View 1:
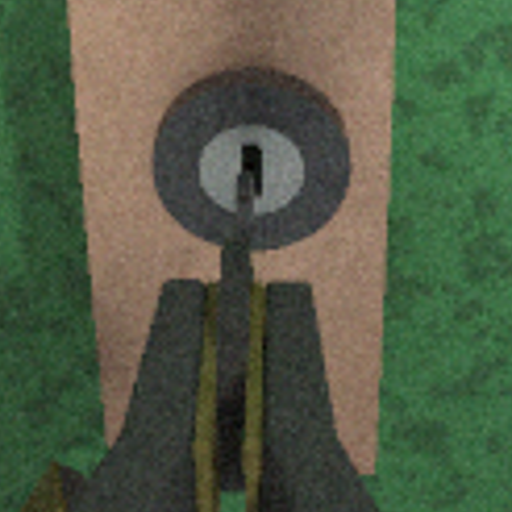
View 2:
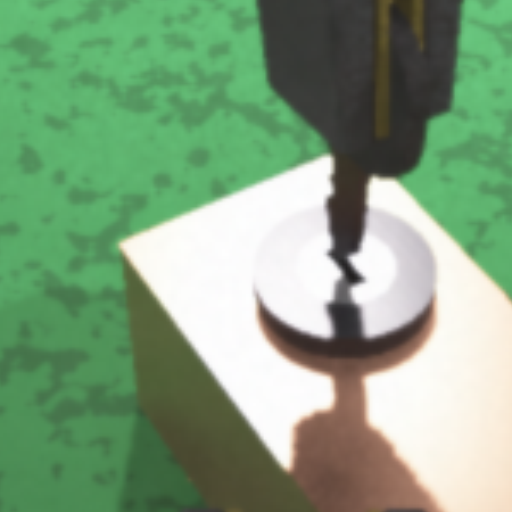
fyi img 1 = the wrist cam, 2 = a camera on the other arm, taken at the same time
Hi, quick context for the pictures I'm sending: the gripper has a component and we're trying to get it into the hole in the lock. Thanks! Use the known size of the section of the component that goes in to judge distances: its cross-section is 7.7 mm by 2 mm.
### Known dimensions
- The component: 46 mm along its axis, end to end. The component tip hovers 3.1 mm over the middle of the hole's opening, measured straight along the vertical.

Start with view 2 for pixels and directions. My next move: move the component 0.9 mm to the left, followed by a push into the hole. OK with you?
No. That move goes the wrong way. Tilt the component's tail end 2° to the left and 3° away from the viewer, pivoting on its tip. Shift the component 0.9 mm to the right. Then guide it straight in.
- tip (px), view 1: [245, 180]
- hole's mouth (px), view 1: [251, 170]
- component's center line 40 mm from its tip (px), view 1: [235, 405]
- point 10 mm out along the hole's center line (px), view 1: [249, 213]
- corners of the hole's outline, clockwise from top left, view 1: [240, 143], [261, 143], [261, 197], [241, 197]
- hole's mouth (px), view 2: [345, 266]
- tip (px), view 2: [340, 250]
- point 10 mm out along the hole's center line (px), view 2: [347, 215]
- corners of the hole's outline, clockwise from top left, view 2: [321, 251], [337, 244], [370, 281], [354, 289]
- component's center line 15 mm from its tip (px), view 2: [347, 176]
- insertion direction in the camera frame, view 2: [-0.04, 0.72, 0.70]
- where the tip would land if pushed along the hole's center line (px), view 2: [339, 266]
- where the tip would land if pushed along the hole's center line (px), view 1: [245, 167]
